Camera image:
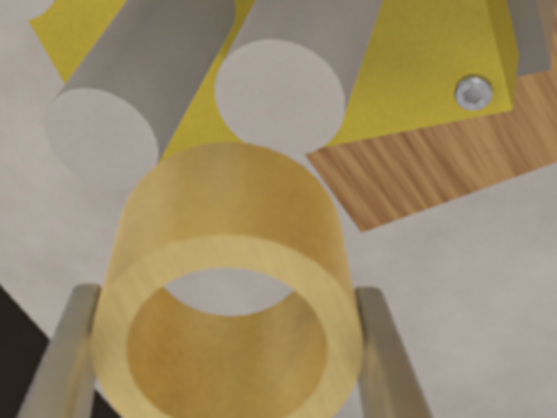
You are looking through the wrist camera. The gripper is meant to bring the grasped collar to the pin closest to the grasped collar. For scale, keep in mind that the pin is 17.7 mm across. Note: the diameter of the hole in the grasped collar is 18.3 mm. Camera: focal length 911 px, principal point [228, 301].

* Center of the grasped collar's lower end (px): [229, 245]
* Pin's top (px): [278, 100]
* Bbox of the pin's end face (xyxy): [214, 40, 344, 155]
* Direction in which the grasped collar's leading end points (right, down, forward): [0.02, -0.53, 0.85]
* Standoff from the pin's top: 29.8 mm
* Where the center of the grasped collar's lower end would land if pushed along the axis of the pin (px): [290, 98]

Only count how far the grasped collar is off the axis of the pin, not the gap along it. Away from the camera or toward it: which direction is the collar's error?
Toward the camera.

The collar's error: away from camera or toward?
Toward the camera.

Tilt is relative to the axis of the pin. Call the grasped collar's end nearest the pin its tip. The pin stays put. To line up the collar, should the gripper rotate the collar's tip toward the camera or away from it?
Rotate the tip 17° toward the camera.

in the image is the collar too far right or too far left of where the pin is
too far right

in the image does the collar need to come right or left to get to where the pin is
left

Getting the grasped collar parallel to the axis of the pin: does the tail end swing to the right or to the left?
Left

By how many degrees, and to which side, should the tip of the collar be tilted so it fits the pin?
10° to the right
